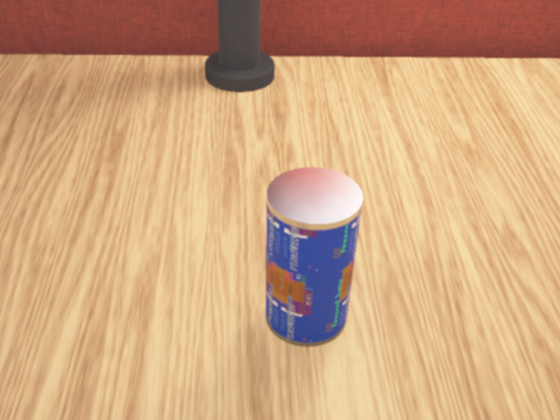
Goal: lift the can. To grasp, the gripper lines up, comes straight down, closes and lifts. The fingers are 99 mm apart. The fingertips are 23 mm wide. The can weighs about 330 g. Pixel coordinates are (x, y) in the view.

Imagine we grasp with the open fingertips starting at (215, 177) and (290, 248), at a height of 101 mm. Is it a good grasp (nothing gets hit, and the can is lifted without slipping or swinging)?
No
